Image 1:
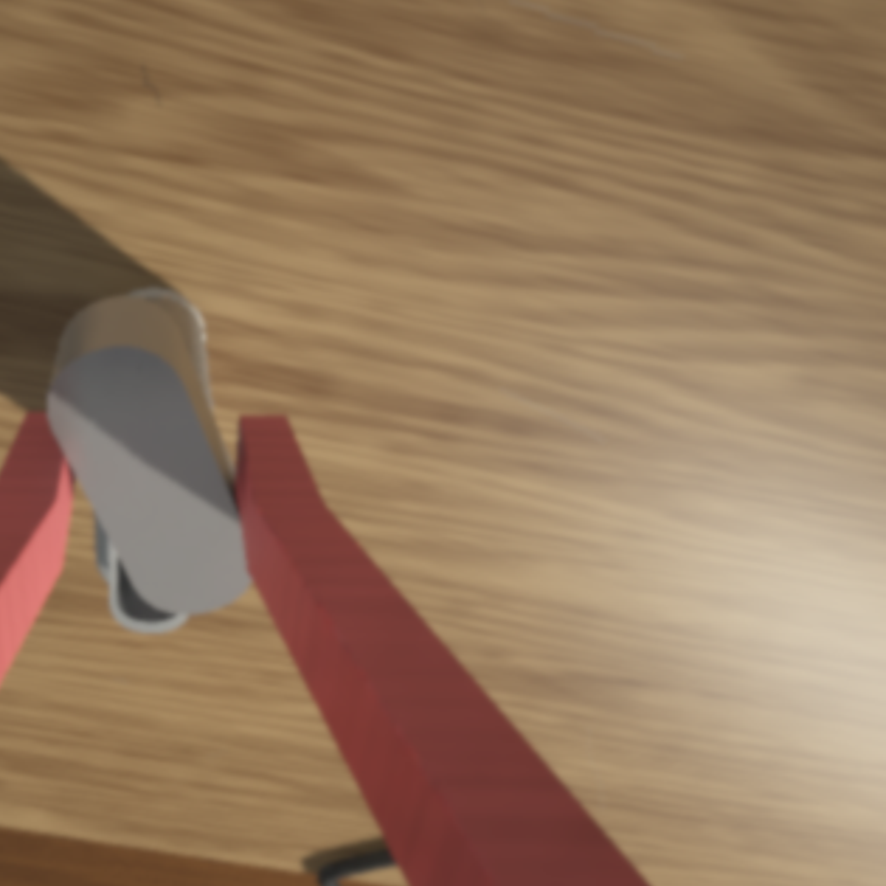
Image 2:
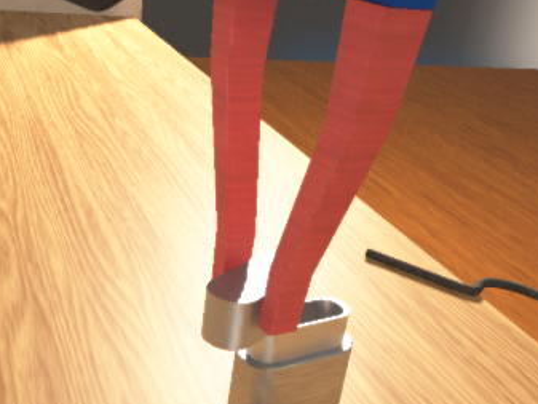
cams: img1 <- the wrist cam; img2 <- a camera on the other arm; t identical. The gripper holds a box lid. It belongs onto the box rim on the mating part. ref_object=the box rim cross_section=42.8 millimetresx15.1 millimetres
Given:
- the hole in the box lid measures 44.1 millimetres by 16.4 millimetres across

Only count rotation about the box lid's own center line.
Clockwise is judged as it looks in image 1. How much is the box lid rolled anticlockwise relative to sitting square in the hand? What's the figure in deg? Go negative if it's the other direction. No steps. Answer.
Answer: 22
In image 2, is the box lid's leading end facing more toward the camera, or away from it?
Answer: Away
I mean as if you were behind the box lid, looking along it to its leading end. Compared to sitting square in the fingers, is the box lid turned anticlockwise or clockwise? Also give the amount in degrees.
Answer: Anticlockwise, 22 degrees
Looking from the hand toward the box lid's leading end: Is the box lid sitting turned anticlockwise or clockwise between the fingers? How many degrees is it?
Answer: Anticlockwise, 22 degrees
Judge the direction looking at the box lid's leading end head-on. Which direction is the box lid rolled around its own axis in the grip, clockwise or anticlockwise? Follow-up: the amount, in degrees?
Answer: Clockwise, 22 degrees
